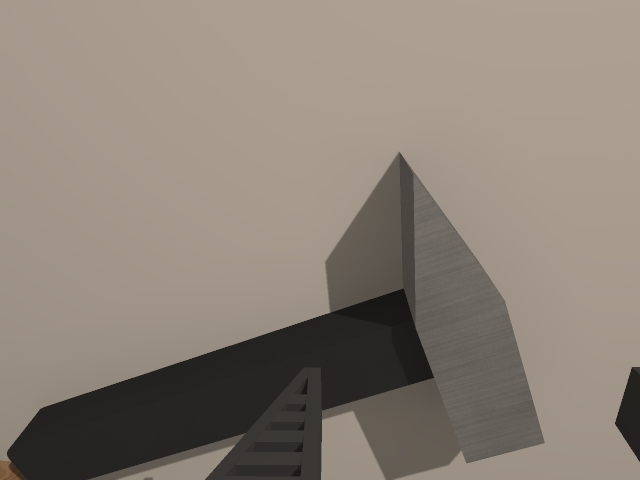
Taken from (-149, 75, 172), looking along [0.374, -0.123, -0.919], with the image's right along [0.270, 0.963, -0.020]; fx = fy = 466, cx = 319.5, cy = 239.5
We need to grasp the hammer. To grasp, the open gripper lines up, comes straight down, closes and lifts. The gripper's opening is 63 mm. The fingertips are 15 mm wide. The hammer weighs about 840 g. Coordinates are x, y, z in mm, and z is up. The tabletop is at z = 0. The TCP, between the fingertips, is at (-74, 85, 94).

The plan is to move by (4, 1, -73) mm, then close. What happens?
It swings in the fingers, since they grip too far from its center of mass.

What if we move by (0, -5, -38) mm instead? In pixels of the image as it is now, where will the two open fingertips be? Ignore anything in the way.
(307, 307) and (528, 306)

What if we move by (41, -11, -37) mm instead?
(326, 419) and (524, 420)

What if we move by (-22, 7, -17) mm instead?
(325, 264) and (607, 262)
